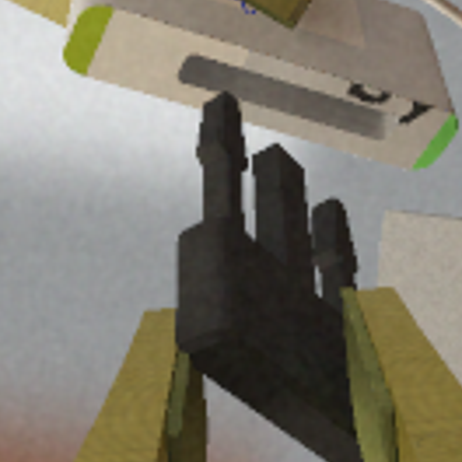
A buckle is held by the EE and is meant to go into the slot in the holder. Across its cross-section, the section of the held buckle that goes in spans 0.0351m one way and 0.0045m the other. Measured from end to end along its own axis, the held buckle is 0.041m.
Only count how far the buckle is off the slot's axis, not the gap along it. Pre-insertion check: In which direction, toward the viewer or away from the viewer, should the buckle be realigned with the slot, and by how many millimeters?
Toward the viewer, 2.2 mm

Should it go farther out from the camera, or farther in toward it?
Farther in toward the camera, 2.2 mm.

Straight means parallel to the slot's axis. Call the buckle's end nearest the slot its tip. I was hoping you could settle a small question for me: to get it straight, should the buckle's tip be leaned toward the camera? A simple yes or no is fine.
No

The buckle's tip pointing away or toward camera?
toward

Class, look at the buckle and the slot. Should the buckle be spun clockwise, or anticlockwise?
anticlockwise

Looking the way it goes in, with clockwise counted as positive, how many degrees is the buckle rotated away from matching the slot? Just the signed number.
+30.7

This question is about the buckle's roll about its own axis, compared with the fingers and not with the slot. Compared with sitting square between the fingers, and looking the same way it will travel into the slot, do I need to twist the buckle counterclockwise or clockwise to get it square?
clockwise

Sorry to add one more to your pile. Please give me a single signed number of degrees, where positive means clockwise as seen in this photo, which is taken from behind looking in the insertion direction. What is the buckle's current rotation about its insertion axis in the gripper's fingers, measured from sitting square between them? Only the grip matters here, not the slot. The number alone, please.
-31.6
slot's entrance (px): (291, 99)
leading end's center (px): (277, 158)
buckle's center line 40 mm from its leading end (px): (298, 416)
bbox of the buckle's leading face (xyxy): [200, 90, 346, 219]
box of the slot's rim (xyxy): [173, 51, 402, 142]
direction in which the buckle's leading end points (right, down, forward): [-0.05, -0.61, 0.79]
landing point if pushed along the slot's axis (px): (272, 111)
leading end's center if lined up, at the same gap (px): (297, 146)
